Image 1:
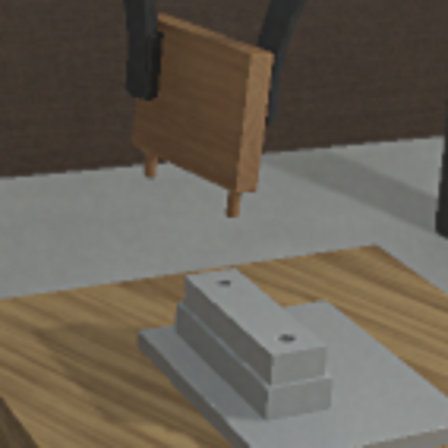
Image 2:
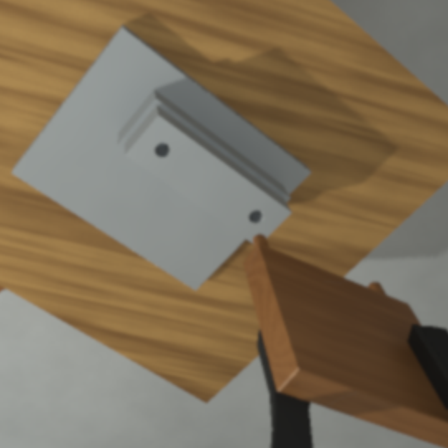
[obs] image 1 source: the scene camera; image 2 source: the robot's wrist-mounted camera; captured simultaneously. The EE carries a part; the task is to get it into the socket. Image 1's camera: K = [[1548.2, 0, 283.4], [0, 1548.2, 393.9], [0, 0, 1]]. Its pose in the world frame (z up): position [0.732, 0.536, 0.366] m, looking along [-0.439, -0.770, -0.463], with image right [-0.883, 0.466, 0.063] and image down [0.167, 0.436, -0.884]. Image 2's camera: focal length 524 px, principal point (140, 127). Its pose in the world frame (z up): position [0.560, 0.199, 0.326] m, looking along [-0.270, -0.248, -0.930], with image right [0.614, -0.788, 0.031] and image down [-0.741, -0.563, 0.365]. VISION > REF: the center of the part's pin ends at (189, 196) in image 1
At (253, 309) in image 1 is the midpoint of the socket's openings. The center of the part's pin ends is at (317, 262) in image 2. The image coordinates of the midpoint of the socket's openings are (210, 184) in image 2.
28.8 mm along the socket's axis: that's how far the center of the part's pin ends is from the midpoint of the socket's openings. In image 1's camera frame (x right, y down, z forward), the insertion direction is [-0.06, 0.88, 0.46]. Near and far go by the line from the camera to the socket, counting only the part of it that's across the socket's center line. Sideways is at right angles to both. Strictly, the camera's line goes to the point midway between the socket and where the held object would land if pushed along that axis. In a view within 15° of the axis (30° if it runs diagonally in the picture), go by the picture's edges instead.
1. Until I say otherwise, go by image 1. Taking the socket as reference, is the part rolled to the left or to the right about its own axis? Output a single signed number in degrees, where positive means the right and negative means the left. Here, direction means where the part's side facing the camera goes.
12
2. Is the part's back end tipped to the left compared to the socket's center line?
no
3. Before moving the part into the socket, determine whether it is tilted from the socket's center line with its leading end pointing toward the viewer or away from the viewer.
toward
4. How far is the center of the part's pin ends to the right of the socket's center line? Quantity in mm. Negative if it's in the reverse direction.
-23
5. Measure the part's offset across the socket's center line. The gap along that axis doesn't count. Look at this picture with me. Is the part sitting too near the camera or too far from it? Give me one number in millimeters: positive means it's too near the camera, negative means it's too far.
-28 mm
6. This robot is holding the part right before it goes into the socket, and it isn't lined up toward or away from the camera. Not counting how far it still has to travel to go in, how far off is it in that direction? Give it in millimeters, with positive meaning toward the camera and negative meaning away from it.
-28 mm
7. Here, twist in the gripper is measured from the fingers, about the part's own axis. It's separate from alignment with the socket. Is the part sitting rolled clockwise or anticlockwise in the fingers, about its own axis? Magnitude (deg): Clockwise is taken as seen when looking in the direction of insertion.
26° clockwise
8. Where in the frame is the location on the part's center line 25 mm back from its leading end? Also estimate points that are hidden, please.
(196, 125)
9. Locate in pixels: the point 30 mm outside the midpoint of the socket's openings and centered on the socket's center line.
(257, 226)
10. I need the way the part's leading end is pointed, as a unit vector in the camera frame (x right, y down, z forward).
[-0.12, 0.91, 0.40]
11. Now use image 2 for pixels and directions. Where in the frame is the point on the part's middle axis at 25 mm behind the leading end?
(343, 318)
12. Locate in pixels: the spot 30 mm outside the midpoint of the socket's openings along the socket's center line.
(225, 227)
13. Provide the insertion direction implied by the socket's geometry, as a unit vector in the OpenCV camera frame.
[-0.03, -0.37, 0.93]
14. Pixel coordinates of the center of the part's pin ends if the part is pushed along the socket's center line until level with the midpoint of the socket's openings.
(292, 218)
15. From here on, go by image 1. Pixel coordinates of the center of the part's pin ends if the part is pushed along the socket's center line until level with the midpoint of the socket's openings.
(186, 272)
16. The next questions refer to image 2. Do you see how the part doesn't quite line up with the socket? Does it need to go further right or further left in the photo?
It needs to go further left.
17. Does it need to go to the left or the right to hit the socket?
left
